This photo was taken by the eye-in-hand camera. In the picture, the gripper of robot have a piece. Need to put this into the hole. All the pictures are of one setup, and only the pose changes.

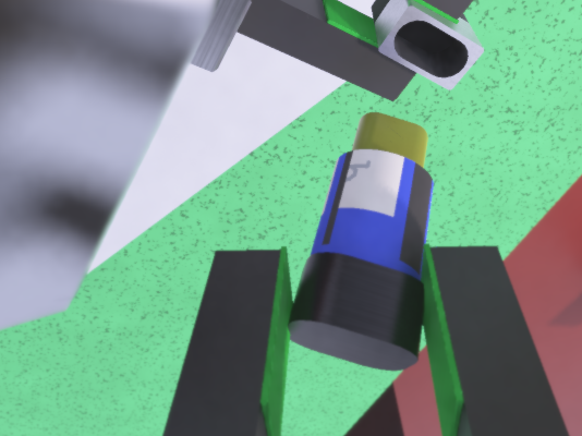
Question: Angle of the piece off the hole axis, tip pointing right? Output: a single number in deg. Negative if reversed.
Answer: 18

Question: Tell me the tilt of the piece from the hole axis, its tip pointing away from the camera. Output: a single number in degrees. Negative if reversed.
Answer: -12

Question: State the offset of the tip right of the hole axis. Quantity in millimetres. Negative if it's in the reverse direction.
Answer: -15
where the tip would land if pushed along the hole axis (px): [389, 106]
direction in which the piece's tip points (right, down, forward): [0.24, -0.77, 0.59]

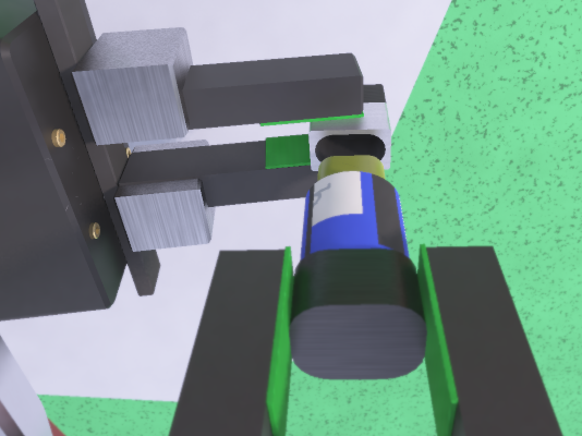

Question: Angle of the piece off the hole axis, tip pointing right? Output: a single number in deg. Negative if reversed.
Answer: 0

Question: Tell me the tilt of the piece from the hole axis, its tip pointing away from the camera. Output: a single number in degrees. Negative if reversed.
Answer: 0

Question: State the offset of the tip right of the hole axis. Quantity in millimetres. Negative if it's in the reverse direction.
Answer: 0
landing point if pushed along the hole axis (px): [350, 150]
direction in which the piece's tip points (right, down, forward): [0.01, -0.52, 0.85]
